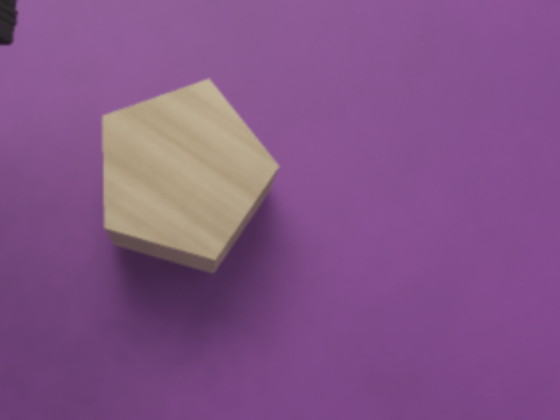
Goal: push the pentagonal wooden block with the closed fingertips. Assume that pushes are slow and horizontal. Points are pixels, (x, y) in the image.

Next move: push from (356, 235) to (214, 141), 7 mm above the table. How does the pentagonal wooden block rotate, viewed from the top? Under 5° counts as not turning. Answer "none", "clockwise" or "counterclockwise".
counterclockwise

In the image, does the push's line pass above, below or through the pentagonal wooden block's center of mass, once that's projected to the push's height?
Above it

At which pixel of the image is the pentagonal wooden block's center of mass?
(182, 180)

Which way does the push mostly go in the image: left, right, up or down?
left
